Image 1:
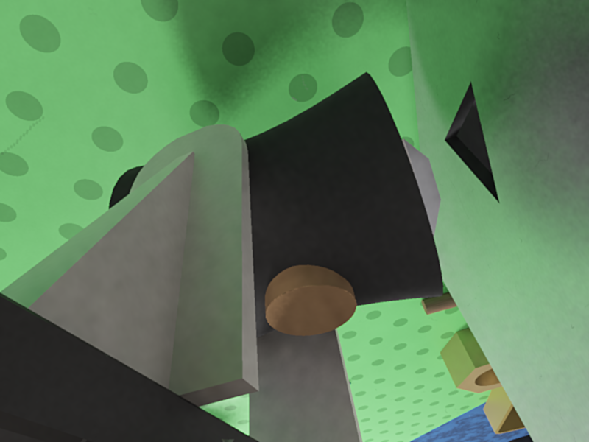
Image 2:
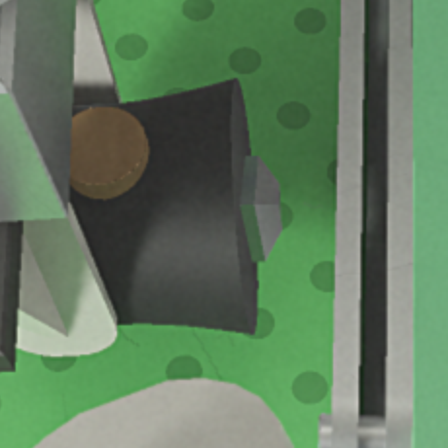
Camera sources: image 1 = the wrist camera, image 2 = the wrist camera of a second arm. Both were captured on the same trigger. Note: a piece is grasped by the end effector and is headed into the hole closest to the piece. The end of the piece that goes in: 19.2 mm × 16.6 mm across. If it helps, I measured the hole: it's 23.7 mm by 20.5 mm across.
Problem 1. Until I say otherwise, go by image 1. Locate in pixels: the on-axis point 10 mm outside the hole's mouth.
(421, 159)
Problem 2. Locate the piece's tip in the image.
(431, 177)
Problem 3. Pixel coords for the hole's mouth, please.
(469, 143)
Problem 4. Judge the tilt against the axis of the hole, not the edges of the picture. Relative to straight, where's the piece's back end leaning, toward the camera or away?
It's leaning away from the camera.
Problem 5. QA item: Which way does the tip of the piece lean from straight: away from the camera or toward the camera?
The tip leans 4.7° toward the camera.
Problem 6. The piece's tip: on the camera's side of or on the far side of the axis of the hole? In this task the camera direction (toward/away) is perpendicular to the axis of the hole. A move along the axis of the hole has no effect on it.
camera's side
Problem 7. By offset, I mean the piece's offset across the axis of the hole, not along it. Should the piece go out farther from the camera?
Yes
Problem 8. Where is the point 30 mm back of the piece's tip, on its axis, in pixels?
(288, 226)
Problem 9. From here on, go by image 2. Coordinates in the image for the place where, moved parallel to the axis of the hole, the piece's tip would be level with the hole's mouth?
(337, 207)
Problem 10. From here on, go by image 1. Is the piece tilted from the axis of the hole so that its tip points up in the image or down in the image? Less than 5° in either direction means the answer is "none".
none
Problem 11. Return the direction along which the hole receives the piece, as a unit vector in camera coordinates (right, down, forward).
[0.94, -0.33, -0.10]
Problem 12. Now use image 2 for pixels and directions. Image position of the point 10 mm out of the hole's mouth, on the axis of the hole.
(283, 223)
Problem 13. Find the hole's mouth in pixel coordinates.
(337, 224)
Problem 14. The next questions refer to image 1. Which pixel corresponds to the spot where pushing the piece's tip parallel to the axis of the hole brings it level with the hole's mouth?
(484, 158)
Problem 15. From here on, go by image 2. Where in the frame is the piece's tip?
(280, 206)
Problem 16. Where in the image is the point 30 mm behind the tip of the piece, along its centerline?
(115, 215)
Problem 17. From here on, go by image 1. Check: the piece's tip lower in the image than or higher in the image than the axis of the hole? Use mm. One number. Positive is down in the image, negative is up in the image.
3.9
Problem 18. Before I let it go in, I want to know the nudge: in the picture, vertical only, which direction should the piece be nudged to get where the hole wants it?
Up
